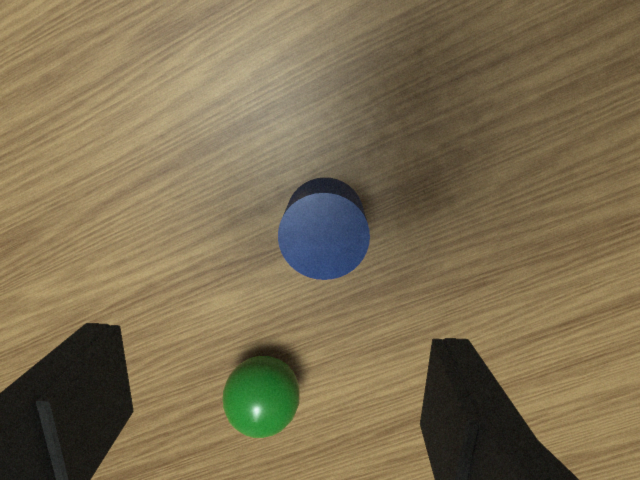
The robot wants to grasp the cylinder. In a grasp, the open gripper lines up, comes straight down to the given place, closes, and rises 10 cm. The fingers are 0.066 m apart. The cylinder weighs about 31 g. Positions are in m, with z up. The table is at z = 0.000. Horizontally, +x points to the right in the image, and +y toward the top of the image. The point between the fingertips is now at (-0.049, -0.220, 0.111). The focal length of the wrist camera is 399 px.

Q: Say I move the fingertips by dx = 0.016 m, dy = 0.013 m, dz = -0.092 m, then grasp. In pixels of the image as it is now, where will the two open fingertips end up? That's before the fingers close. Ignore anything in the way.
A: (264, 207) and (418, 213)

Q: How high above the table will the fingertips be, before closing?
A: 0.019 m

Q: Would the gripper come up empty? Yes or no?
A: No

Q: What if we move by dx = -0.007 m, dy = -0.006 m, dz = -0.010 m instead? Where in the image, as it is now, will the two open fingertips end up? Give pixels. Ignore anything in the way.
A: (124, 366) and (387, 377)

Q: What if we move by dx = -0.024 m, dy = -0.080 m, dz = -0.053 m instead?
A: (164, 446) and (321, 453)

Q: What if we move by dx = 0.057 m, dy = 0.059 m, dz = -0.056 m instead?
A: (371, 90) and (591, 97)
